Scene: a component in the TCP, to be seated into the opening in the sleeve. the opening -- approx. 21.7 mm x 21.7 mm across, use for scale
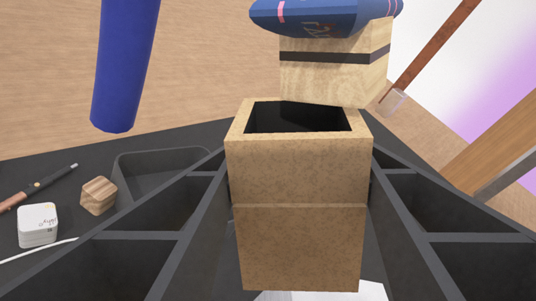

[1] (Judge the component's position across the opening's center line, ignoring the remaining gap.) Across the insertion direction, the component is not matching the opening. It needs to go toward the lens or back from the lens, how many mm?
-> Toward the lens, 6 mm.

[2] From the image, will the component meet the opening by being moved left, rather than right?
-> Yes

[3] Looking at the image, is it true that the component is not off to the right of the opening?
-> No

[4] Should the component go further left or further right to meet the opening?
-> left

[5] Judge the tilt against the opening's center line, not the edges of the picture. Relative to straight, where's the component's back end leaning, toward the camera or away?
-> It's leaning away from the camera.

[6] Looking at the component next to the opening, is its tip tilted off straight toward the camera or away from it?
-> Its tip is tilted off toward the camera.

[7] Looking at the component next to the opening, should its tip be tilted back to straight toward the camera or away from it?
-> Its tip should be tilted back away from the camera.
